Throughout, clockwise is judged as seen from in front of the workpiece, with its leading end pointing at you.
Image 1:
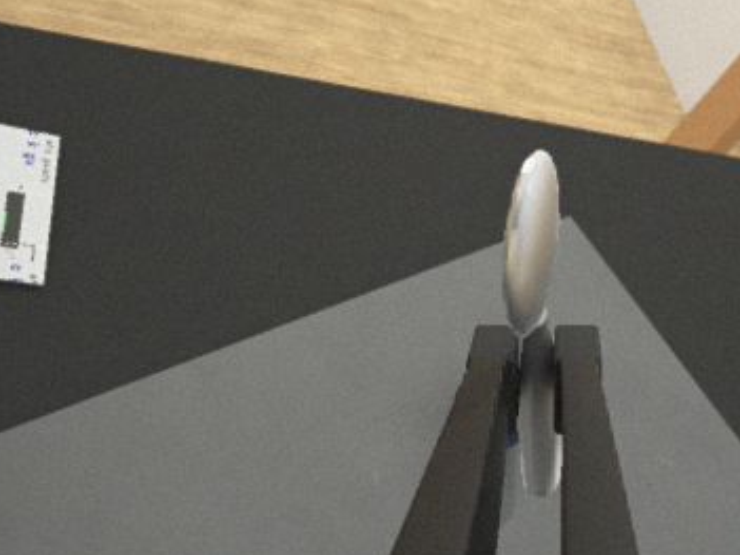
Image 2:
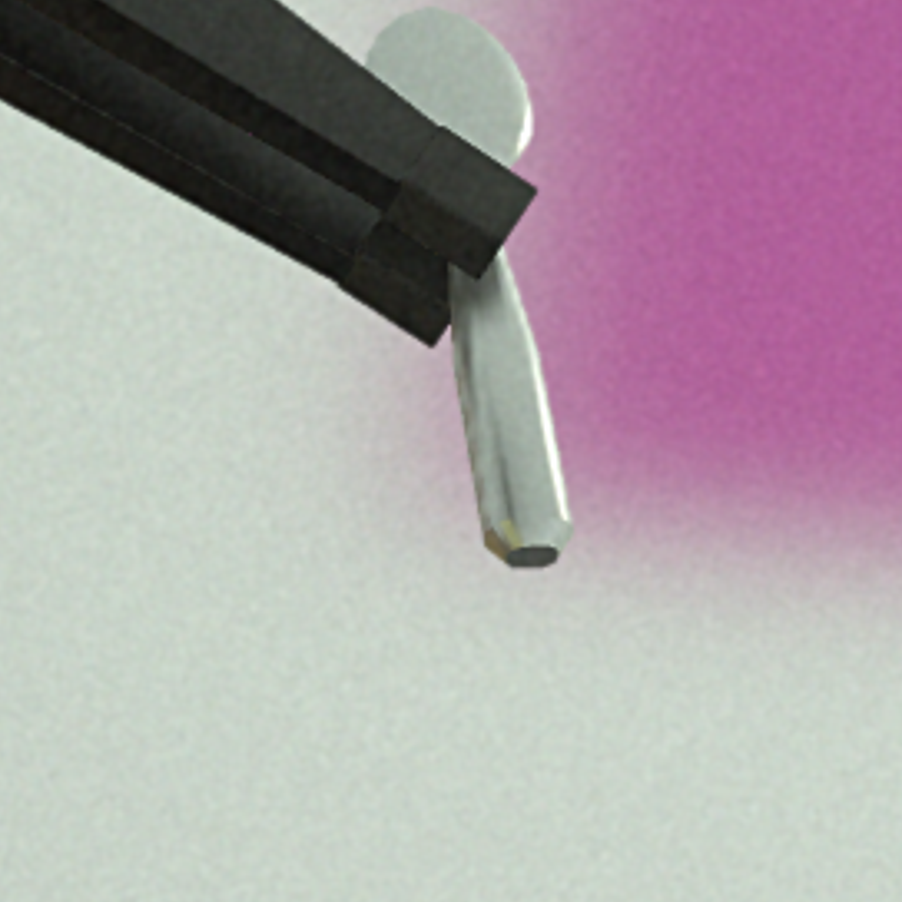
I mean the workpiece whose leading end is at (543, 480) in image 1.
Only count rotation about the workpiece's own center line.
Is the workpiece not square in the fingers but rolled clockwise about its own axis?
No
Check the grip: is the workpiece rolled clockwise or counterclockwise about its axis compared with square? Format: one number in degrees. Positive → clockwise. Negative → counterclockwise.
-17
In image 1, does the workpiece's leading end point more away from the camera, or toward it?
Away
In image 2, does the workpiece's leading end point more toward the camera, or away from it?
Toward
